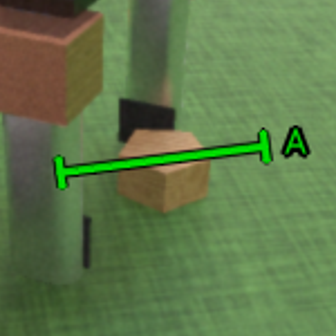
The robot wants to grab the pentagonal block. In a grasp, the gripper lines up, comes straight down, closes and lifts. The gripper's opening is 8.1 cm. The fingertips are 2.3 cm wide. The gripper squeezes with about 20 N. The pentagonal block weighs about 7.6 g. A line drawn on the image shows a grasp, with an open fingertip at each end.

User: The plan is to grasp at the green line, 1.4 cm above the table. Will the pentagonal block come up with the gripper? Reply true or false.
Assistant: true
